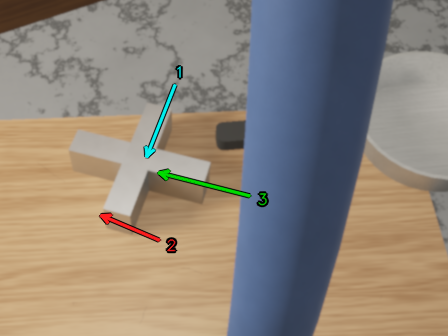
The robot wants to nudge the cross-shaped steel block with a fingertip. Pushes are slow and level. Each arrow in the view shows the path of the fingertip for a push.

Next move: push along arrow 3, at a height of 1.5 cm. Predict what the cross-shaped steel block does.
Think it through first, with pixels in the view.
The push goes from (249, 195) to (159, 172).
In the view, it goes mostly left.
The center of mass is at (139, 166).
The push's line passes through the center of mass.
Pushing left, through the center of mass, slides it with almost no turn.
Answer: It slides along with almost no turn.
